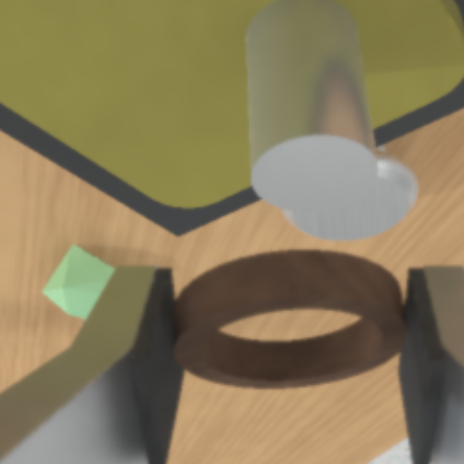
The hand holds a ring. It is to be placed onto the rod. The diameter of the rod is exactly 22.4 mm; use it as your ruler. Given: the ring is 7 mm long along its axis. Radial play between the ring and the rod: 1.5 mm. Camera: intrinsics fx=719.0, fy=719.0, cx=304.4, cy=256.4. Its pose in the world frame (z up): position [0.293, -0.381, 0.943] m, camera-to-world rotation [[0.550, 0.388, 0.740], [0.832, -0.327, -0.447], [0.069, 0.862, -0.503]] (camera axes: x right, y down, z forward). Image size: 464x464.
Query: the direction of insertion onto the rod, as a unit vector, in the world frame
[0.00, 0.00, -1.00]

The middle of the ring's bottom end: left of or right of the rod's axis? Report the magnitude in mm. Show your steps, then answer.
Leading end at [288, 305], rod at [314, 176]
Gap along the axis ≈ 29.1 mm
Pushed straight on, it lands at [278, 146]
Its miss has a component of 33.8 px left
Scale that way ≈ 5.89 px/mm
Offset = 33.8 / 5.89 = 5.7 mm
=> left, 5.7 mm

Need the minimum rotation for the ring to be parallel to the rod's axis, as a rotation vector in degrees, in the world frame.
[0, -1, 0]

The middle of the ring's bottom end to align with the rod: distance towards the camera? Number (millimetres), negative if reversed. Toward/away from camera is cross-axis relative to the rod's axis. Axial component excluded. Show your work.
Leading end at [288, 305], rod at [314, 176]
Gap along the axis ≈ 29.1 mm
Pushed straight on, it lands at [278, 146]
Its miss has a component of 32.6 px closer to the camera
Scale that way ≈ 3.63 px/mm
Offset = 32.6 / 3.63 = 9.0 mm
=> -9.0

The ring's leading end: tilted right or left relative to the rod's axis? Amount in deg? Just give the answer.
left, 1°

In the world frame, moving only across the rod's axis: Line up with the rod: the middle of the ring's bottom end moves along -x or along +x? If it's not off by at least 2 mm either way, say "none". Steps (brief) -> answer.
Move right ≈ 5.7 mm, along [0.52, 0.86, 0.00]
Move farther from the camera ≈ 9.0 mm, along [0.86, -0.52, 0.00]
x: 5.7 × 0.52 + 9.0 × 0.86 = 10.7 mm
=> +x
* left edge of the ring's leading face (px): [176, 316]
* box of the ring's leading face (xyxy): [174, 248, 401, 349]
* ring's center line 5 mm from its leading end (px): [291, 337]
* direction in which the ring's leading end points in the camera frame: [-0.09, -0.87, 0.49]
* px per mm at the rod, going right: 5.7
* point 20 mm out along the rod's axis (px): [324, 276]
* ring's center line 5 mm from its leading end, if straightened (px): [290, 337]
